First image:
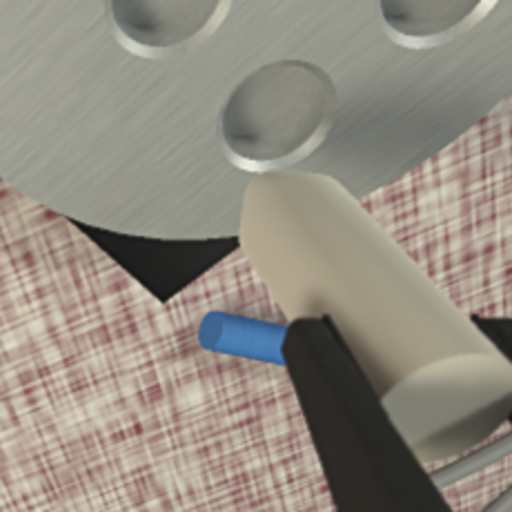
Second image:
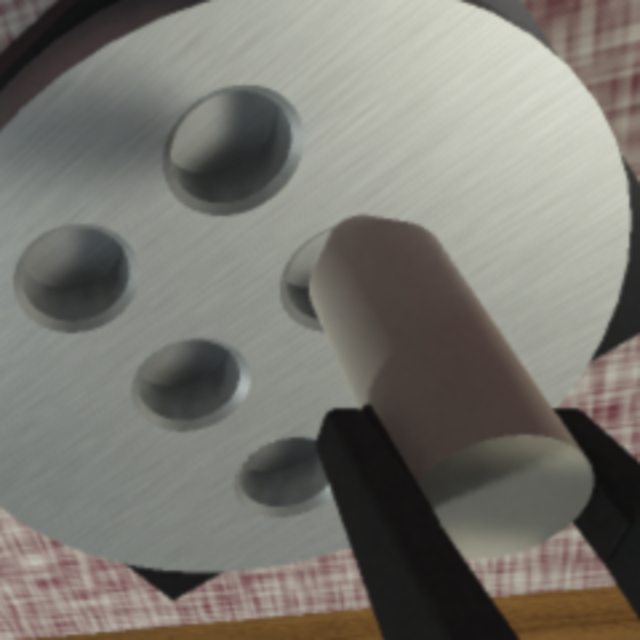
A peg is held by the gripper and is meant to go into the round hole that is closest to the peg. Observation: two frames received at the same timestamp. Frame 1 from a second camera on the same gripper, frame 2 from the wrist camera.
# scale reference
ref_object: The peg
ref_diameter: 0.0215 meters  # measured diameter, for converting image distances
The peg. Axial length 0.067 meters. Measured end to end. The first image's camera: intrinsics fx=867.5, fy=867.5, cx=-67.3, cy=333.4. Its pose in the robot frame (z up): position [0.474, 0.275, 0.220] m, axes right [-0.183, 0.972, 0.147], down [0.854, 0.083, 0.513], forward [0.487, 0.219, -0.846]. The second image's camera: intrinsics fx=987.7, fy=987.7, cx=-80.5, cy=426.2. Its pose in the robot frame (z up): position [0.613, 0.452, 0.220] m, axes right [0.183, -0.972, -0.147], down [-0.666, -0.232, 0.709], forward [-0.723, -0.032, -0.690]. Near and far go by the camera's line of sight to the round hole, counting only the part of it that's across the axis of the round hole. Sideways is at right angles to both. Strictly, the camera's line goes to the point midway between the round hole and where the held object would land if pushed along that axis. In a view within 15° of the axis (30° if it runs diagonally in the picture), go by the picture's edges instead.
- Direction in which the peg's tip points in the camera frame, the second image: [0.07, -0.63, 0.77]
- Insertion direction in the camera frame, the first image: [-0.04, -0.62, 0.79]

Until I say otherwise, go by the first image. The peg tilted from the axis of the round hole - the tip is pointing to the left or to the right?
Left

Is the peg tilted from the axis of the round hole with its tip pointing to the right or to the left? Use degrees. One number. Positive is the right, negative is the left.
-2
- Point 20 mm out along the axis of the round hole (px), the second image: [254, 196]
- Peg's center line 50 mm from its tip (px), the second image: [452, 417]
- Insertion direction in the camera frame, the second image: [0.04, -0.63, 0.78]
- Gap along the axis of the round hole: 3.62 cm
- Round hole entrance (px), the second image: [232, 153]
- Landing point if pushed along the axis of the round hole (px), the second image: [302, 156]
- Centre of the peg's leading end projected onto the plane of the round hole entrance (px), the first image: [217, 117]

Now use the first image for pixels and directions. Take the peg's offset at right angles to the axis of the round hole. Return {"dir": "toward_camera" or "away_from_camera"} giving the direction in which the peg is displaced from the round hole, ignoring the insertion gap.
{"dir": "toward_camera"}

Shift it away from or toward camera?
Away
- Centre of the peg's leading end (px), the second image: [356, 240]
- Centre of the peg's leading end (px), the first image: [269, 191]
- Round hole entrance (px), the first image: [276, 118]

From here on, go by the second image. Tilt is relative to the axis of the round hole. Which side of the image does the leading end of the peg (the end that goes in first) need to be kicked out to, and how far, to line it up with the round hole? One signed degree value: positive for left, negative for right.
2°

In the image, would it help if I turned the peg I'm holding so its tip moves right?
No

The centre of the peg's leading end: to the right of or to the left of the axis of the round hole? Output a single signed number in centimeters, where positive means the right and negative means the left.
+1.11

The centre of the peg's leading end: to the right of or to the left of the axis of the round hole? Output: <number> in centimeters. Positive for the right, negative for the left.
+1.11
